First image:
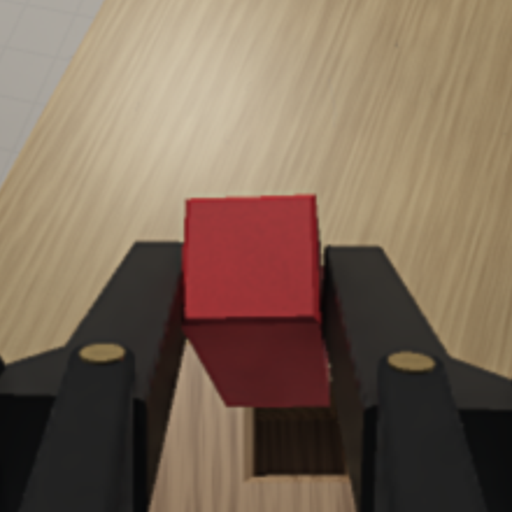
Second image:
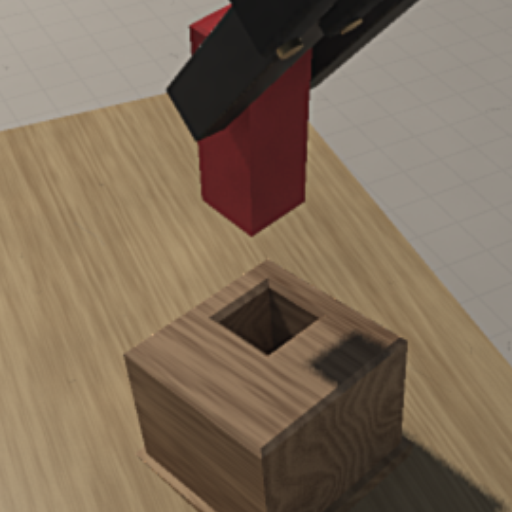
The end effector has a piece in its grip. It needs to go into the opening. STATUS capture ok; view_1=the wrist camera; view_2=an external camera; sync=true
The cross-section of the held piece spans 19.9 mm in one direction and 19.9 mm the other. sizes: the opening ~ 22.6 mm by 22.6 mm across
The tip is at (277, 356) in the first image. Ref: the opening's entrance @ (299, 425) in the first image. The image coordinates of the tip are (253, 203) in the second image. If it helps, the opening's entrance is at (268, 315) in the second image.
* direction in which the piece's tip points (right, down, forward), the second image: [0.00, 0.62, 0.78]
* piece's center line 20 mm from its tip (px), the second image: (252, 145)
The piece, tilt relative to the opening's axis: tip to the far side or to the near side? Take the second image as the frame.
far side
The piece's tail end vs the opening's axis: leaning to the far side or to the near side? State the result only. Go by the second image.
near side
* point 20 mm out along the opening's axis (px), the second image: (264, 265)
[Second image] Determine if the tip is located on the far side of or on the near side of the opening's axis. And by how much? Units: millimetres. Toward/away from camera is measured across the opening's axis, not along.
4 mm to the near side
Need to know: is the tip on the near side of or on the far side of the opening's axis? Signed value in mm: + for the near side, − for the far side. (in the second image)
4
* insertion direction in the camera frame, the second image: [0.06, 0.72, 0.69]
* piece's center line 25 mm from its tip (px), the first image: (266, 317)
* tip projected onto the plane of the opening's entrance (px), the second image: (263, 325)
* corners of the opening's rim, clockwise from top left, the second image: (217, 317), (268, 282), (319, 313), (268, 351)
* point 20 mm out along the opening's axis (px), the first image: (299, 393)
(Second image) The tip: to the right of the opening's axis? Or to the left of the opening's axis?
left
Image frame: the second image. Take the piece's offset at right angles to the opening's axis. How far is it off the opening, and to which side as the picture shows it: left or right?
2 mm to the left
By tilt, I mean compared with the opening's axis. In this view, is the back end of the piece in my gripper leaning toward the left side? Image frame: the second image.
No
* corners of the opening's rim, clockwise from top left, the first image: (251, 379), (344, 378), (351, 473), (252, 473)
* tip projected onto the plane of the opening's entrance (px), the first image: (281, 434)
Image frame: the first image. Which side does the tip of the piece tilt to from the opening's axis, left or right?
right
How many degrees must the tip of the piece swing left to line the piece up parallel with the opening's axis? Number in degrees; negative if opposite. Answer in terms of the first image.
3
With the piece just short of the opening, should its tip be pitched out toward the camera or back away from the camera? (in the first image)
Out toward the camera
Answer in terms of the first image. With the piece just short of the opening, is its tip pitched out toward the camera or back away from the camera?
Back away from the camera
